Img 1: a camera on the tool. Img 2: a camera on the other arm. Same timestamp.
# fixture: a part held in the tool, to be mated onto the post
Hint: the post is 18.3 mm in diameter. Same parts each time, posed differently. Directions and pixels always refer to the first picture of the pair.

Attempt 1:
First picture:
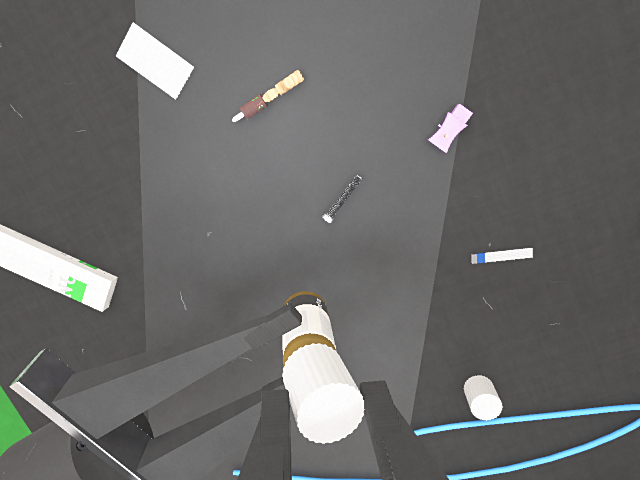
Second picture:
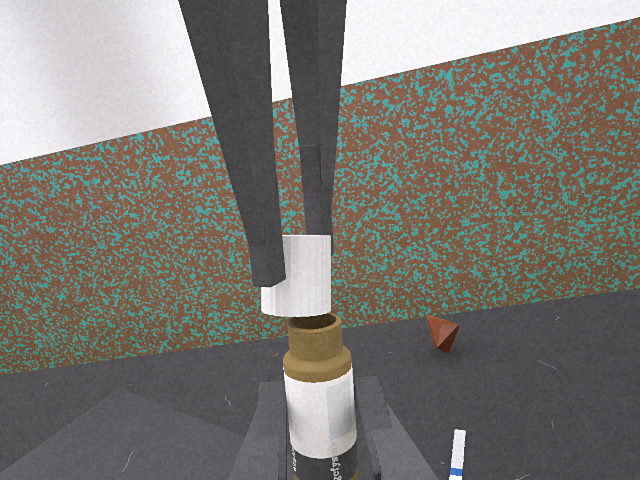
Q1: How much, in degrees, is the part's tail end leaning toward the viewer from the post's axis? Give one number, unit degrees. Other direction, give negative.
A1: 0.0
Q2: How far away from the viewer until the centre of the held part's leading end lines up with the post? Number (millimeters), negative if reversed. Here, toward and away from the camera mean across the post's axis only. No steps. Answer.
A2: +6.7
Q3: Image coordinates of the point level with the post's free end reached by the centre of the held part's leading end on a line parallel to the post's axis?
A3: [311, 366]

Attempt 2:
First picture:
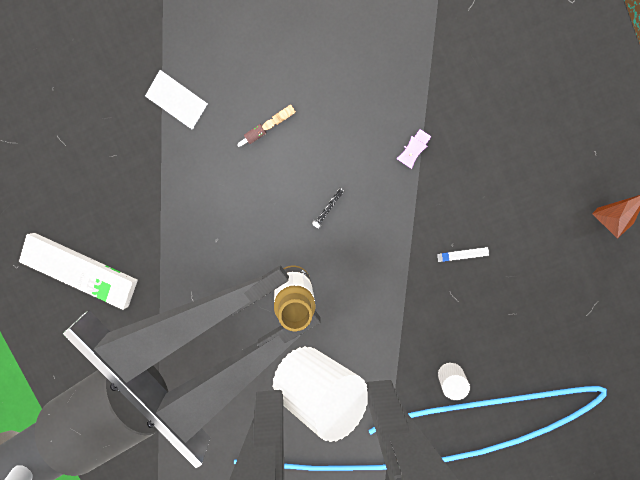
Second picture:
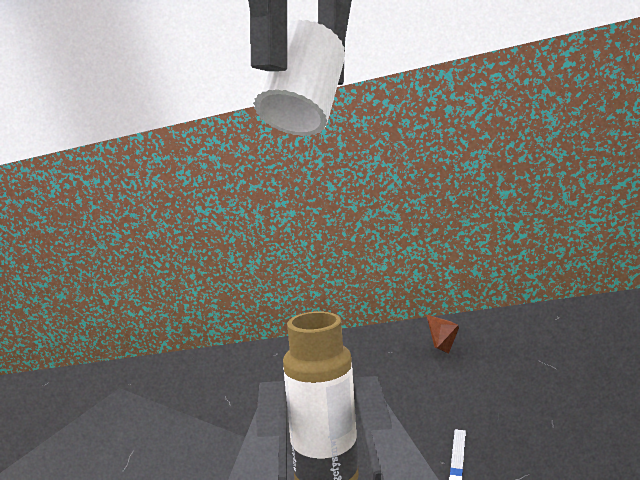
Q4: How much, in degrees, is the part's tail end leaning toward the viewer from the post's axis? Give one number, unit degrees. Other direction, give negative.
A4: -3.2
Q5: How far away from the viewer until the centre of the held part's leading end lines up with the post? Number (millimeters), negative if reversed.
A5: +2.5
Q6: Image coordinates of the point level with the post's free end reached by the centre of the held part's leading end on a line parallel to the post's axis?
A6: [294, 311]

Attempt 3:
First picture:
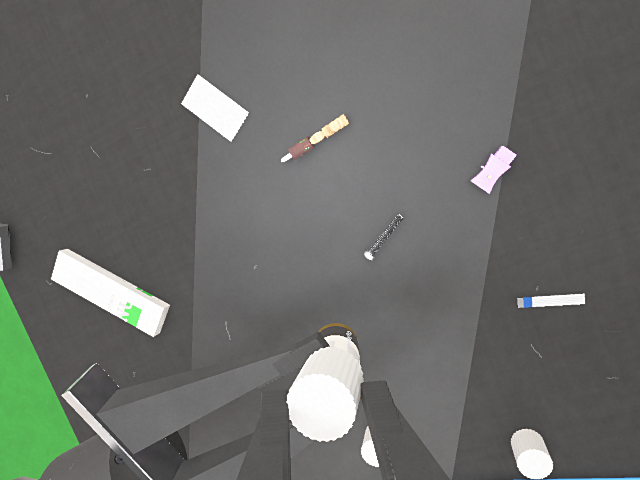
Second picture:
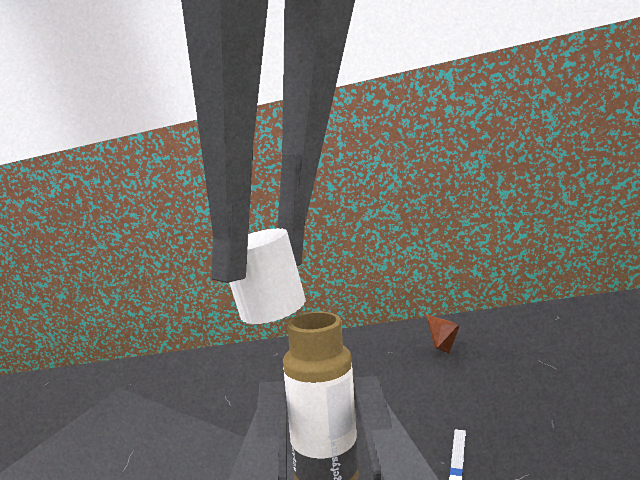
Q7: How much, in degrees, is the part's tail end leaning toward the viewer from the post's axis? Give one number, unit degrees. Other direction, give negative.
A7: +6.0
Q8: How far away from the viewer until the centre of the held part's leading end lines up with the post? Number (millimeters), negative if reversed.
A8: +16.3
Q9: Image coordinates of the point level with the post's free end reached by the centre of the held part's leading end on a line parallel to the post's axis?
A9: [333, 372]

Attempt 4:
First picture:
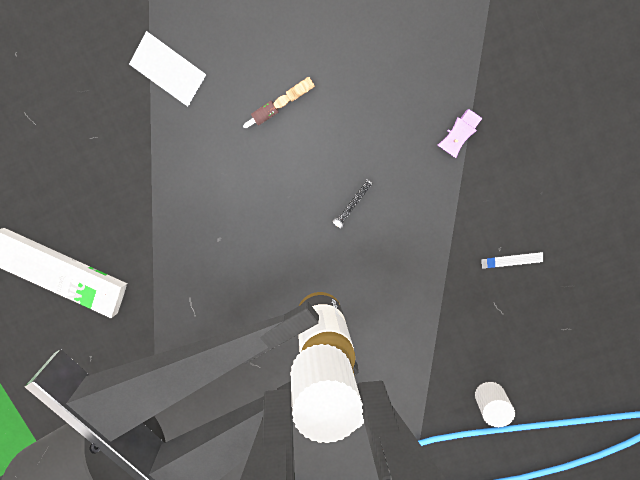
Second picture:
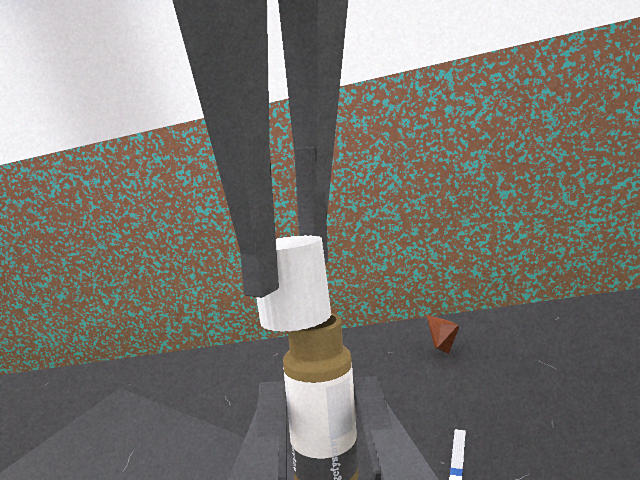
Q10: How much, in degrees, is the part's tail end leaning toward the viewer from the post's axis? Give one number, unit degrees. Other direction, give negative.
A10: +3.2
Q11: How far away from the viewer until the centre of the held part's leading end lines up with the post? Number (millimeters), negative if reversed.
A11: +4.9
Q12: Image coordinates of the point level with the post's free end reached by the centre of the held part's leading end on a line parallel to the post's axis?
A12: [320, 369]

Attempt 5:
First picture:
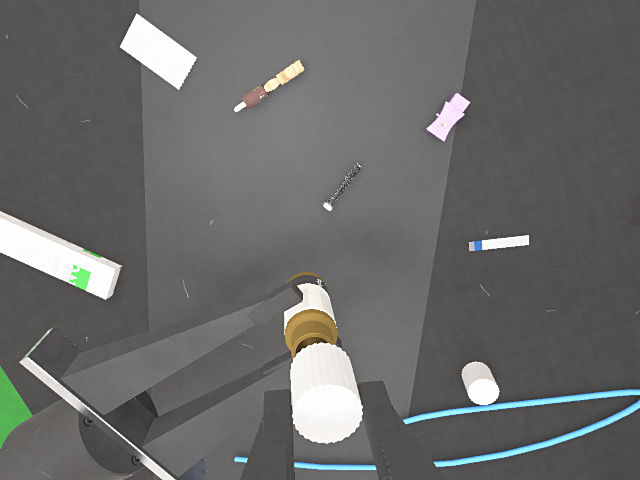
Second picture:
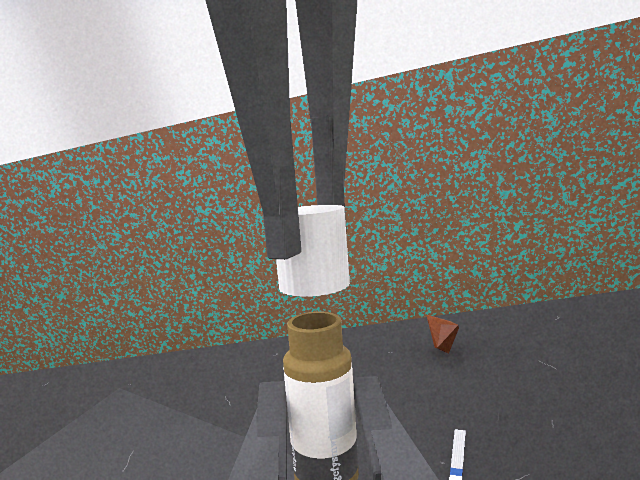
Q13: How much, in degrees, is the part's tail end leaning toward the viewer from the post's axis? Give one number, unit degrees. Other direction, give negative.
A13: +0.5
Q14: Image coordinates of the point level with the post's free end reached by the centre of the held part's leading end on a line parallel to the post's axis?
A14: [318, 352]
